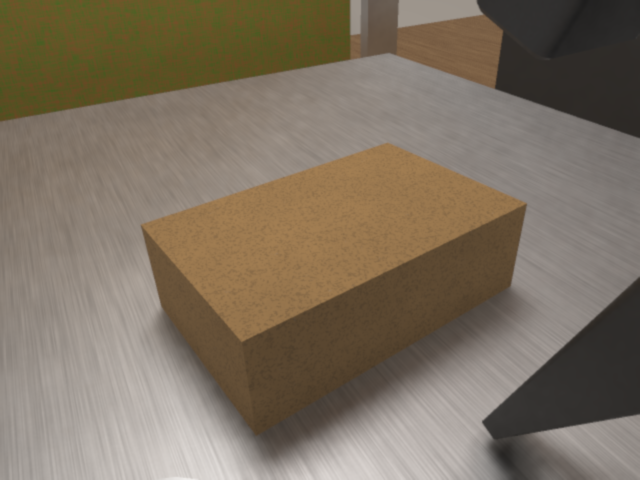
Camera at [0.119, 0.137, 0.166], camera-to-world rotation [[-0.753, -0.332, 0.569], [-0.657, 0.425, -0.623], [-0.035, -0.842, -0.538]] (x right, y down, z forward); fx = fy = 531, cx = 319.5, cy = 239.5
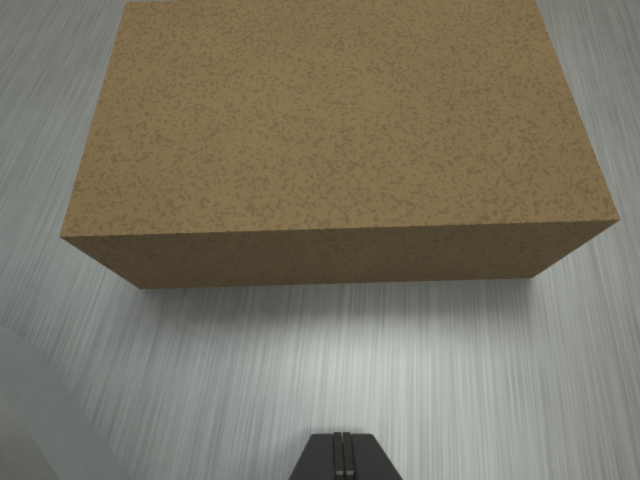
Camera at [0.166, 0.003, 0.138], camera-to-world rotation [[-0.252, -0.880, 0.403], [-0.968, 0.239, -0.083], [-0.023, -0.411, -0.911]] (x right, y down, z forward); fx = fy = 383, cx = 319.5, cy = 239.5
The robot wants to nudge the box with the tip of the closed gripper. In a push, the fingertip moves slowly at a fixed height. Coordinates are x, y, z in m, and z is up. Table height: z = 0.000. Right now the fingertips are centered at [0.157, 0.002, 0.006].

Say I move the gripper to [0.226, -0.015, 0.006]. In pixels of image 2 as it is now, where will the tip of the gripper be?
[334, 230]

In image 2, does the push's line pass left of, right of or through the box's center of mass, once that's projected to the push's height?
Through it

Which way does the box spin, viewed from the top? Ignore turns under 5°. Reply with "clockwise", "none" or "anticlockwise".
none
